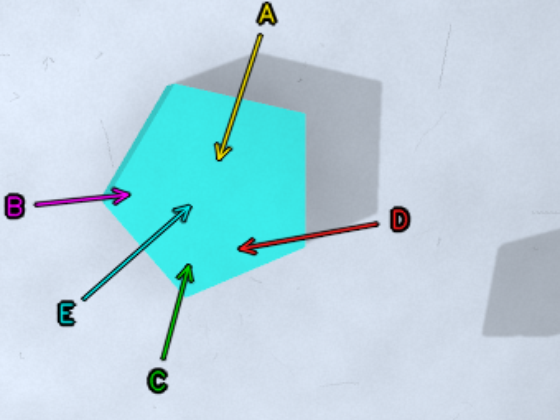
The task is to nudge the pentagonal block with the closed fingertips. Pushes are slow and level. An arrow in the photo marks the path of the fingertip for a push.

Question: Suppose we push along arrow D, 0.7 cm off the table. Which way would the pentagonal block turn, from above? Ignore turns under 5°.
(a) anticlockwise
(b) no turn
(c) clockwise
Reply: c
